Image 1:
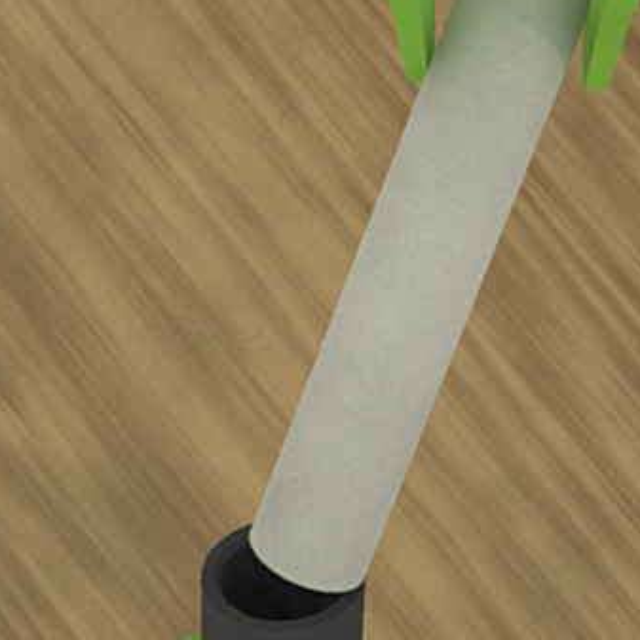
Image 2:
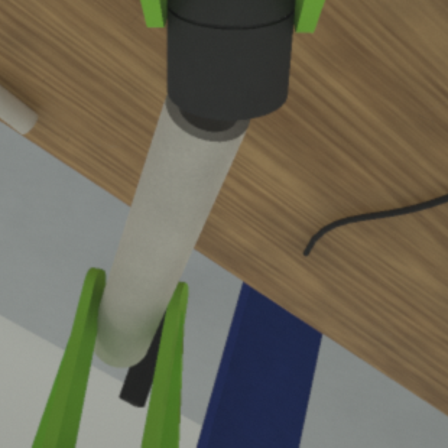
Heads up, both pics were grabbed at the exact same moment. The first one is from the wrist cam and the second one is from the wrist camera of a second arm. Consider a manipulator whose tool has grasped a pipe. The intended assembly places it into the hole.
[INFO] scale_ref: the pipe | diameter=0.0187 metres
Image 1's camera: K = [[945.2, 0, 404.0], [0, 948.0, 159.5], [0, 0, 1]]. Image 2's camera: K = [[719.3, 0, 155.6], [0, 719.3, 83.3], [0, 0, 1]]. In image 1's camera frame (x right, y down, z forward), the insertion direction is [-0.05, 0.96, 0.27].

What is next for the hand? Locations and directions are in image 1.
Tilt the pipe's rear end 19° left and 9° closer to the camera, pivoting on its tip. Shift the pipe 3.5 mm left and 1.7 mm farther from the camera. Then push it straight in.
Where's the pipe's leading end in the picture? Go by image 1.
(307, 552)
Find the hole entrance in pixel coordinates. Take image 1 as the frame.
(284, 569)
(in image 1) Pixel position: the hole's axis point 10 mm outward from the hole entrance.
(285, 514)
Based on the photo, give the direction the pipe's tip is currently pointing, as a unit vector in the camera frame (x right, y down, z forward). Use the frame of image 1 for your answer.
[-0.36, 0.93, 0.08]
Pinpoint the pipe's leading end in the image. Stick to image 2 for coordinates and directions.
(208, 108)
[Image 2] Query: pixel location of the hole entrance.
(227, 89)
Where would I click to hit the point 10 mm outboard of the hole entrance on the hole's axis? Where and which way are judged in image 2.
(225, 130)
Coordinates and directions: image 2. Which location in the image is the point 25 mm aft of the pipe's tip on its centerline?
(180, 179)
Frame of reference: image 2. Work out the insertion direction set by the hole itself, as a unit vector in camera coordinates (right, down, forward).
[-0.01, -0.89, -0.47]
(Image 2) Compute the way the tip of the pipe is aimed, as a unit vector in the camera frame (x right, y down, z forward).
[0.21, -0.70, -0.68]
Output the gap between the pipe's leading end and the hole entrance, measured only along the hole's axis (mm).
4.5
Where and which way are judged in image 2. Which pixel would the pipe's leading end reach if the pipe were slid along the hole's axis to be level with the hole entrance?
(208, 89)
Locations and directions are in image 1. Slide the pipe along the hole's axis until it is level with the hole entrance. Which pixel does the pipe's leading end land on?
(307, 577)
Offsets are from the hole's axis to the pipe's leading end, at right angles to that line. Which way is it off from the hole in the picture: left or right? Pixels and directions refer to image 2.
Left
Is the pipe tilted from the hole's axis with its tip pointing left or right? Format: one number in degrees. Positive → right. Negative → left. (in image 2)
+14
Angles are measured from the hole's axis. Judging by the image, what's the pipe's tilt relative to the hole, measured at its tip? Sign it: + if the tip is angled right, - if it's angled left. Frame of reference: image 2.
14°
